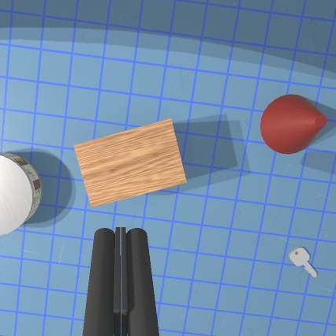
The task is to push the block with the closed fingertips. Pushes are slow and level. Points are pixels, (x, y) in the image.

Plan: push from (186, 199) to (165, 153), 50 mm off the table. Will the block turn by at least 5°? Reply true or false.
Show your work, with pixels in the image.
In the image, it goes mostly up.
The center of mass is at (129, 161).
The push's line passes right of the center of mass.
Pushing up, right of the center of mass, turns it counterclockwise.
Answer: true
